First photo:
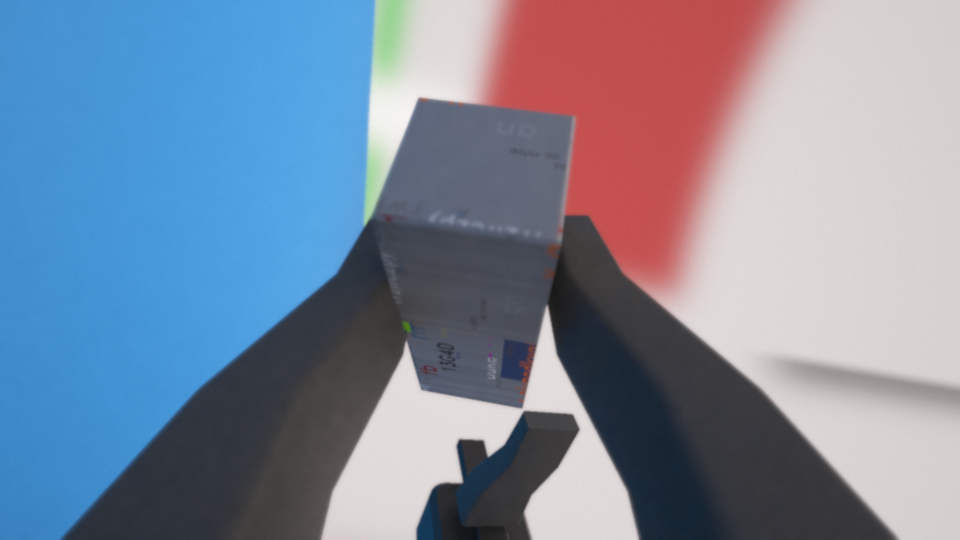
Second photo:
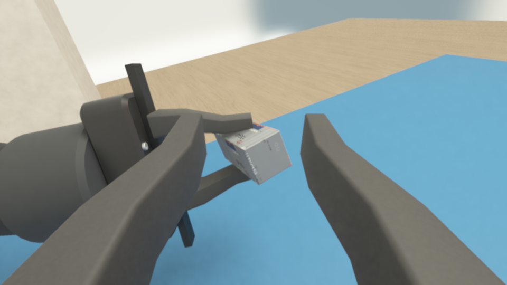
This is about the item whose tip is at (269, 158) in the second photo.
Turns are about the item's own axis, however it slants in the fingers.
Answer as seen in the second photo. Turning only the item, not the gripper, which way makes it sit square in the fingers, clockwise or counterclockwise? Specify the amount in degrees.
10.6° clockwise

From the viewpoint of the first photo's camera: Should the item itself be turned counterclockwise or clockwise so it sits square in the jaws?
counterclockwise

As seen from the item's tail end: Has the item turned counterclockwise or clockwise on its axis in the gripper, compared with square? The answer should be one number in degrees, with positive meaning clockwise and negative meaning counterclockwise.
10.6

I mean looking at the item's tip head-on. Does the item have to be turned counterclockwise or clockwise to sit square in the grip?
clockwise
